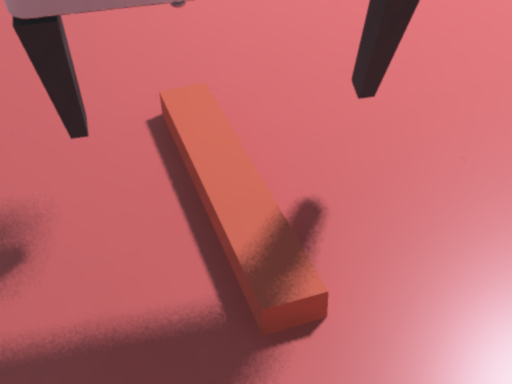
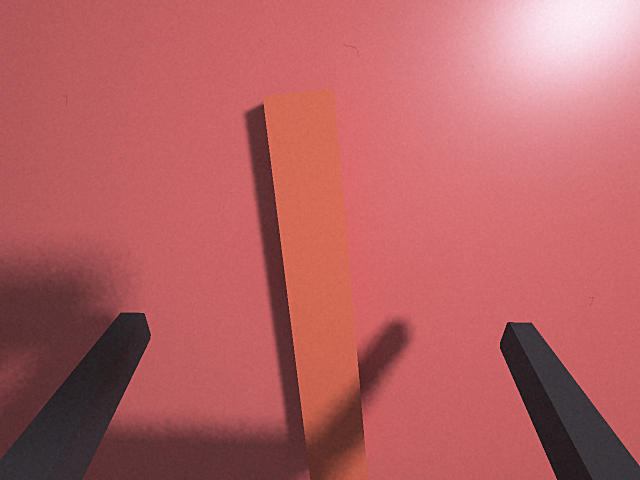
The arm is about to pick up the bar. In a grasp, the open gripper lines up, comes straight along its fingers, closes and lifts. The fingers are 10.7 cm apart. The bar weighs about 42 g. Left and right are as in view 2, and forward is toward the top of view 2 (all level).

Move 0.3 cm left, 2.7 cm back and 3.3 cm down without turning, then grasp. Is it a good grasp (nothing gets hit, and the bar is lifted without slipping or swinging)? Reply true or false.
true

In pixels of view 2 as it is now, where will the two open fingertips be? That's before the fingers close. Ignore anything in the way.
[182, 351] and [453, 359]

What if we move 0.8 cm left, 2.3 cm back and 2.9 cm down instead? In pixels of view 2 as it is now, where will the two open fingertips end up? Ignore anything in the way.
[164, 346] and [442, 354]

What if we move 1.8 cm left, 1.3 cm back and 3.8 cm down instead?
[147, 313] and [414, 320]

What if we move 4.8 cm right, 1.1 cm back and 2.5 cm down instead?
[310, 323] and [605, 331]

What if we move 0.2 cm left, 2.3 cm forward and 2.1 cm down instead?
[161, 235] and [476, 242]
